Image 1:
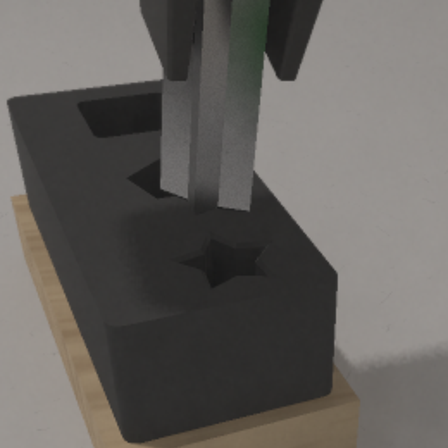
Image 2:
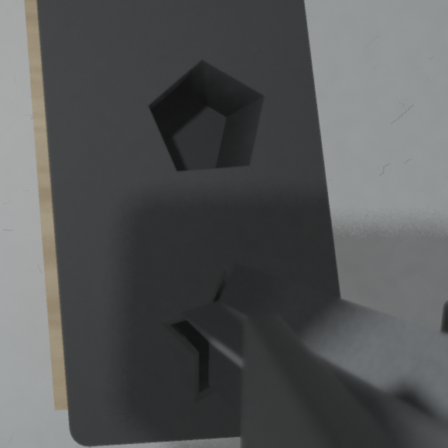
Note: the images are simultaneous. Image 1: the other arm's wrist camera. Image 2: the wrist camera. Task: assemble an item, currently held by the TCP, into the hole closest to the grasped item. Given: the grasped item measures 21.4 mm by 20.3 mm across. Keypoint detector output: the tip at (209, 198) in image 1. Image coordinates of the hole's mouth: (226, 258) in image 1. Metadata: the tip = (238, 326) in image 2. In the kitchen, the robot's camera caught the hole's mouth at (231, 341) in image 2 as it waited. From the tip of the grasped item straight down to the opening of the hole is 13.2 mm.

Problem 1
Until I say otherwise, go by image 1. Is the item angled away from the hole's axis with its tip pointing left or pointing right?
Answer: left
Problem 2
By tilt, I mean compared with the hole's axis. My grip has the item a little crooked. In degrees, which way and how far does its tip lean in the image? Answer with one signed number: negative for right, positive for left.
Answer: 6°
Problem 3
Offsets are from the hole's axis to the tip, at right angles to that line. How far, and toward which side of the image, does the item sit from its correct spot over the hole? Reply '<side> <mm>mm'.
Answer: left 3mm
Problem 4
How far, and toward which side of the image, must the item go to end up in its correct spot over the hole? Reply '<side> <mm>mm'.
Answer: right 3mm
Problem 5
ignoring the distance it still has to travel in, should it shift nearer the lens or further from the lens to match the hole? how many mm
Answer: nearer the lens, 5 mm
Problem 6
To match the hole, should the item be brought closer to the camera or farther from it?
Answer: Closer
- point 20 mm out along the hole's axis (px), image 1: (223, 180)
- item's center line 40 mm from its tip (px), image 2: (387, 417)
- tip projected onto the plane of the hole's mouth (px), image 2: (219, 312)
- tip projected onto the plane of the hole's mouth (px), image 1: (212, 248)
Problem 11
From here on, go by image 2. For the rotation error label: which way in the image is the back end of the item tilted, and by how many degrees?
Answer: Right, 6°
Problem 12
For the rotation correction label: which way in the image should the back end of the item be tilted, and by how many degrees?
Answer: Left, 6°
